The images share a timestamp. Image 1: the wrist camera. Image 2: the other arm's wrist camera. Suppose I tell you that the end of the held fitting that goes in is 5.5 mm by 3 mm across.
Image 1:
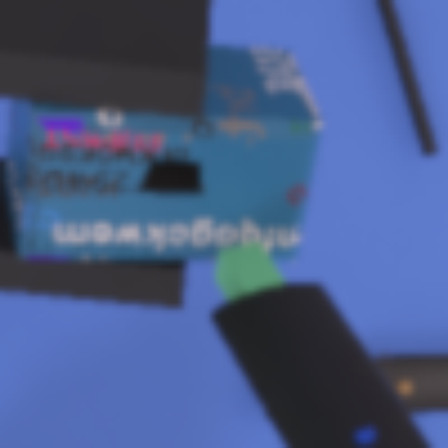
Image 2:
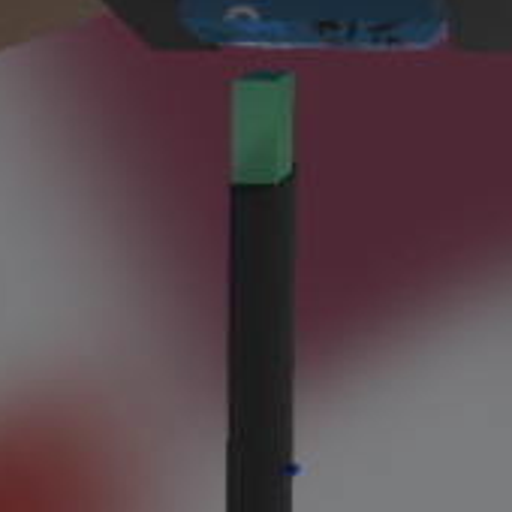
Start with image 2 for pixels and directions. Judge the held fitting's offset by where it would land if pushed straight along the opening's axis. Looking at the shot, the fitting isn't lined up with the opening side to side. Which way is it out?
Left
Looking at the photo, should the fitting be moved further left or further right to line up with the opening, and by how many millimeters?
Further right, 6.7 mm
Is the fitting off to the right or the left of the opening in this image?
The left
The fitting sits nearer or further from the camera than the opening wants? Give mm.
Further, 7.6 mm.
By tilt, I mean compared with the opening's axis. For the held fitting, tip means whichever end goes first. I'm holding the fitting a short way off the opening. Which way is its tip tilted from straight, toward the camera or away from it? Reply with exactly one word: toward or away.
toward
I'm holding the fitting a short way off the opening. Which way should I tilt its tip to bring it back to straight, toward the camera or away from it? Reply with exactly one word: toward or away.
away
